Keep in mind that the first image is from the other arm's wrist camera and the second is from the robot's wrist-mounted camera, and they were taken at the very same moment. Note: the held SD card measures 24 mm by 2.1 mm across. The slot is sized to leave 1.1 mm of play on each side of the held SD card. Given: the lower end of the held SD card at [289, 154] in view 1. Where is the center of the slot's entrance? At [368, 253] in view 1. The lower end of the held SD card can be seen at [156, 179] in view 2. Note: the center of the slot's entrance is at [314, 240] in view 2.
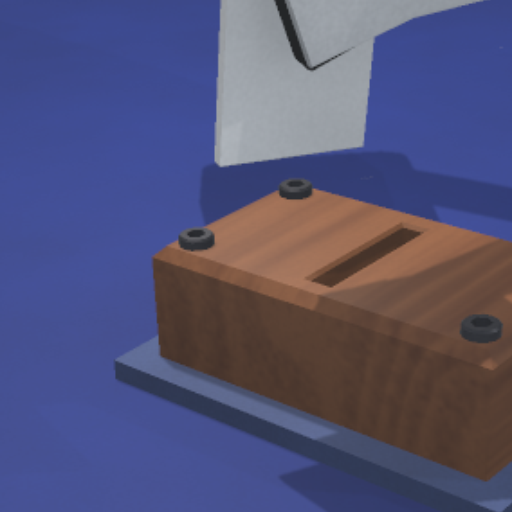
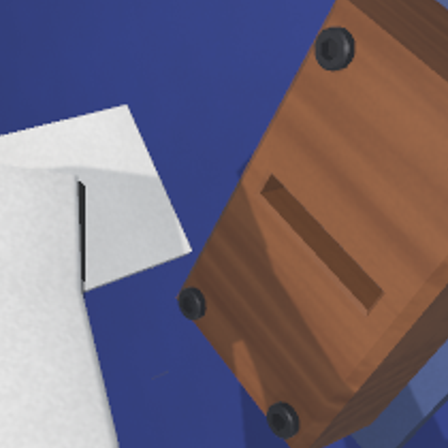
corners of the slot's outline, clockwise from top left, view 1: [308, 278], [402, 224], [424, 229], [330, 285]
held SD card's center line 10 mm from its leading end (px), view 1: [294, 91]
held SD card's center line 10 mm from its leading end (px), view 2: [101, 196]
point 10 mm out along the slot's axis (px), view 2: [269, 253]
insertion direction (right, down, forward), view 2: [0.82, -0.19, 0.55]
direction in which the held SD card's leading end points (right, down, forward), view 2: [0.83, -0.27, 0.49]
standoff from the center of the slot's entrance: 22 mm
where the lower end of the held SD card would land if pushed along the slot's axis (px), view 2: [259, 158]
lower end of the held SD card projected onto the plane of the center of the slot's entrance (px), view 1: [293, 283]
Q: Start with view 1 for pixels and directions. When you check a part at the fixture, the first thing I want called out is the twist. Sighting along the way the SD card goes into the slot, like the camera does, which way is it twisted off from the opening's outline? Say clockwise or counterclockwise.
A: clockwise
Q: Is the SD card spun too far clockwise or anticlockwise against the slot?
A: clockwise
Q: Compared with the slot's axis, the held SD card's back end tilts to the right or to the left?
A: right
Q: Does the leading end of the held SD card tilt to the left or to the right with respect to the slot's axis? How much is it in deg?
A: 5 deg left
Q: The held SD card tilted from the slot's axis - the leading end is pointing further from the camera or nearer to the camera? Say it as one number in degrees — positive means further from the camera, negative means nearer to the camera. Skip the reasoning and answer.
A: 3
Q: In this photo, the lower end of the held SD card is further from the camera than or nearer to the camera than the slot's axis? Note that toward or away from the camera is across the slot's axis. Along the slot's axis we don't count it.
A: nearer
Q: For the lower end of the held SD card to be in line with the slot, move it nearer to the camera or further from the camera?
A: further
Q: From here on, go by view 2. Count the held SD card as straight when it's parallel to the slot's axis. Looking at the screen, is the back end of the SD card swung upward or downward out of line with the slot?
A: downward
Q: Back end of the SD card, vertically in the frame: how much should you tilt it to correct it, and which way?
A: 4°, up
